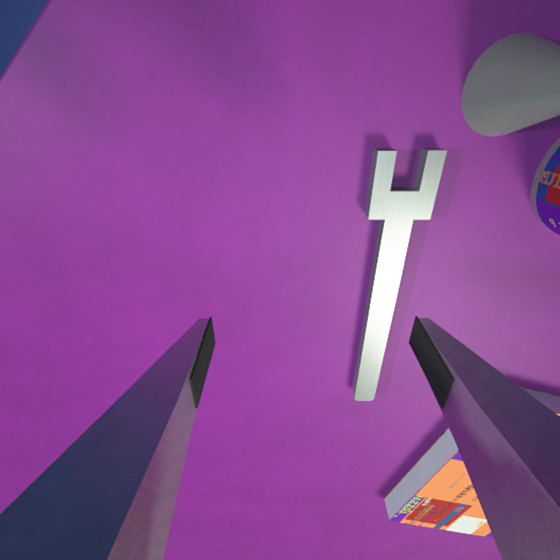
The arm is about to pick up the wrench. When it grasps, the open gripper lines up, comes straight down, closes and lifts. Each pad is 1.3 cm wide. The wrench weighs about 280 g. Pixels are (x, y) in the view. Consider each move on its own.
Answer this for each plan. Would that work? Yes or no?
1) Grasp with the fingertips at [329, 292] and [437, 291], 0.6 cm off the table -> Yes
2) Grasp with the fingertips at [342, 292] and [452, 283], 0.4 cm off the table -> Yes
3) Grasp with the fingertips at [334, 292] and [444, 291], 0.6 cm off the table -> Yes
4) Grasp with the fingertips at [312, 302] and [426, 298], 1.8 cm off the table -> No
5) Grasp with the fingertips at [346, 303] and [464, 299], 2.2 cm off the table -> No
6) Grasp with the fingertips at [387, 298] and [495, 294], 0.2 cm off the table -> No
